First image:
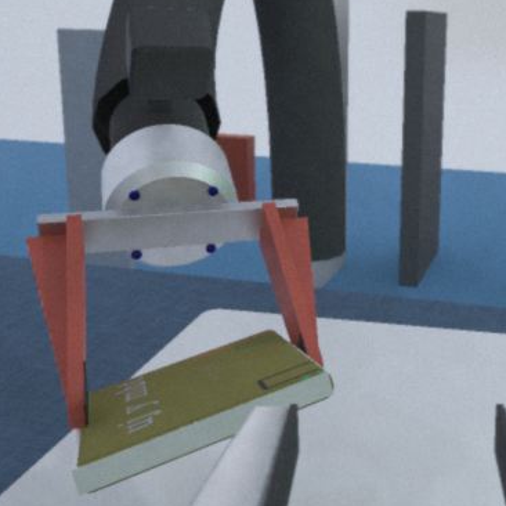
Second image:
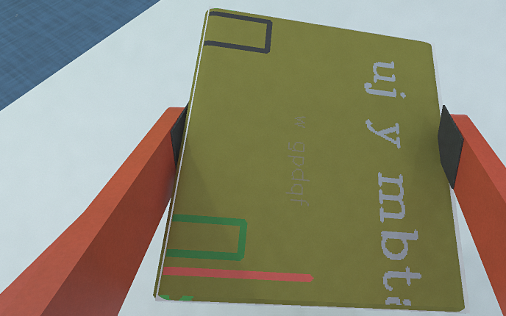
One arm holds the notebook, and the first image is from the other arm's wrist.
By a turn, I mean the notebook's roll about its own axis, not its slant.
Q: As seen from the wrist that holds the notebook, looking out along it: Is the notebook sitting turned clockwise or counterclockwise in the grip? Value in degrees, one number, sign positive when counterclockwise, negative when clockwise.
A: -13
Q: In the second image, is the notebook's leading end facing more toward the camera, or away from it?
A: Away
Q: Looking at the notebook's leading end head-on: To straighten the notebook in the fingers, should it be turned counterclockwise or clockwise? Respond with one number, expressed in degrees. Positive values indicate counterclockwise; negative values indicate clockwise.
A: -13
